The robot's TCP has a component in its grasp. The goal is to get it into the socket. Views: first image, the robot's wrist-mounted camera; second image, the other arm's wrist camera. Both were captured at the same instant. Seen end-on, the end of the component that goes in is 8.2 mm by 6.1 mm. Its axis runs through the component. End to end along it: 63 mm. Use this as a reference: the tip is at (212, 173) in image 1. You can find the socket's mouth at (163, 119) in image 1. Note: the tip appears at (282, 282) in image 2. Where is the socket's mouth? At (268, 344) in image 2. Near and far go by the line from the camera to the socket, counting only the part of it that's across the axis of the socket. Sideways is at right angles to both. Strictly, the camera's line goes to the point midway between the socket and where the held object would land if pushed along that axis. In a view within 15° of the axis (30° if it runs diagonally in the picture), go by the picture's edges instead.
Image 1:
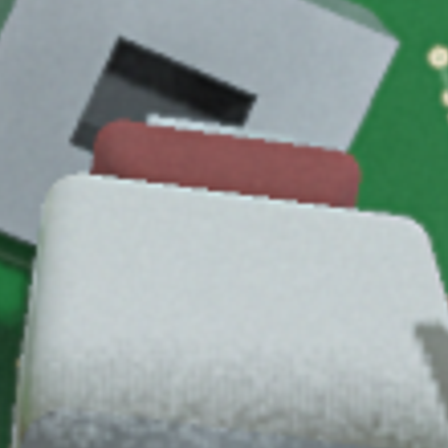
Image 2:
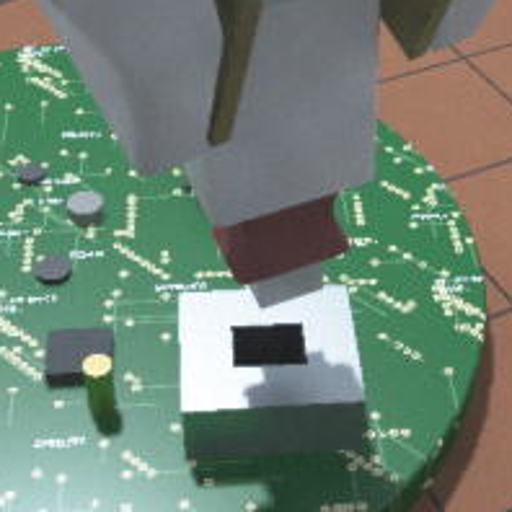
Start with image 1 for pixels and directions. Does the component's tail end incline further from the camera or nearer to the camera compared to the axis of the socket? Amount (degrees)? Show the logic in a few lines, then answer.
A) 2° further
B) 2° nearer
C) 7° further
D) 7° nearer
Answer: Tip at (212, 173)
30 mm back along its center line: (231, 398)
If it were straight, that would be at (298, 347)
The difference has a component of 17.9 px further from the camera
At about 20.77 px/mm, that's 17.9 / 20.77 = 0.9 mm
Its tail end leans asin(0.9 / 30) = 2° that way, so its tip points nearer to the camera
Answer: A

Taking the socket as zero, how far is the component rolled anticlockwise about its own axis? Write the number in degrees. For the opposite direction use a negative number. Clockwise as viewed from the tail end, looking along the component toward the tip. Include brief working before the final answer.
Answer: Across its tip, its midline runs from (144, 164) to (280, 183)
Matched to the socket, that would run from (150, 146) to (274, 201)
So it's rolled about 17° anticlockwise
Answer: 17

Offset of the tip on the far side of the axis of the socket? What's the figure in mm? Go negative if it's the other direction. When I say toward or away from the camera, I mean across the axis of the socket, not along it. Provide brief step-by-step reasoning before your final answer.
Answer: Image 1: tip at (212, 173), socket at (163, 119)
Image 2: tip at (282, 282), socket at (268, 344)
Let g be the gap along the axis, d the offset away from image 1's camera, and s the offset to the right in image 1
s ≈ 1.2 mm
In image 1 it looks 3.9 mm out along the axis: 0.27 g + 0.96 d - 0.01 s = 3.9
In image 2 it looks 7.5 mm out along the axis: 0.68 g - 0.43 d + 0.6 s = 7.5
Solving: g = 10.7 mm, d = 1.1 mm
Answer: 1.1

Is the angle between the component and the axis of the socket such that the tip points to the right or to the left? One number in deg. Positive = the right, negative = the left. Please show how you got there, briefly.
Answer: Tip at (212, 173)
30 mm back along its center line: (231, 398)
If it were straight, that would be at (298, 347)
The difference has a component of 82.3 px to the left
At about 22.1 px/mm, that's 82.3 / 22.1 = 3.7 mm
Its tail end leans asin(3.7 / 30) = 7° that way, so its tip points to the right
Answer: 7
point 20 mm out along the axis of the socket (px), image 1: (205, 211)
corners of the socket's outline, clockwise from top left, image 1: (118, 35), (258, 95), (207, 202), (67, 143)
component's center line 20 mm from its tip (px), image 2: (276, 166)
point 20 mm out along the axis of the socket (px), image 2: (270, 226)
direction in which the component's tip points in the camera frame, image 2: [0.01, 0.66, 0.75]
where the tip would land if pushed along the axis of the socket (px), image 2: (281, 342)
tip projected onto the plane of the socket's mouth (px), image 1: (189, 127)
